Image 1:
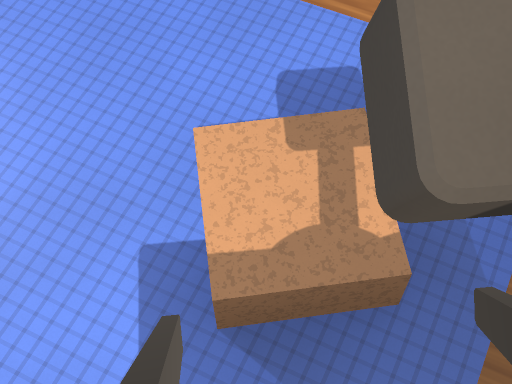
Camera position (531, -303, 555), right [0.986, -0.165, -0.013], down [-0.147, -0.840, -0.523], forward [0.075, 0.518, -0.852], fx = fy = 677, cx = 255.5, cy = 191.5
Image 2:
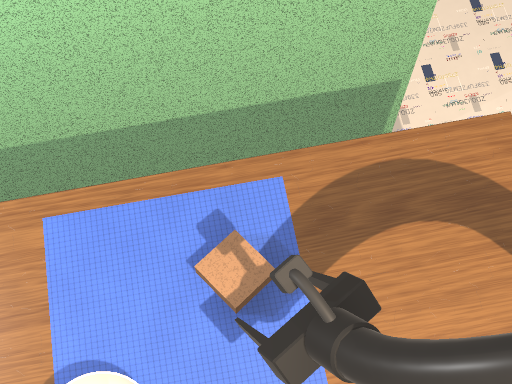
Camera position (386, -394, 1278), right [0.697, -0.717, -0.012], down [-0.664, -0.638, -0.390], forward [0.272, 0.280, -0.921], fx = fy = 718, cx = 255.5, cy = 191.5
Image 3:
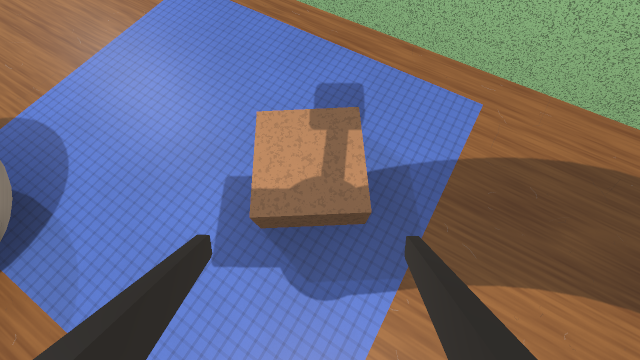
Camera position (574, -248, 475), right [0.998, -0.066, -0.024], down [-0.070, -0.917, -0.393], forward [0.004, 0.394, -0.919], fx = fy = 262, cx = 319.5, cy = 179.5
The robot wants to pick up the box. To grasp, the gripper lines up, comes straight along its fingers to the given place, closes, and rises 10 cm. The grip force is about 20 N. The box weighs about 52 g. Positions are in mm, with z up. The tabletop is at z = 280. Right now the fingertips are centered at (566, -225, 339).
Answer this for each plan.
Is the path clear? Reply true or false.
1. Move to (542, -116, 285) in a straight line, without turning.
false
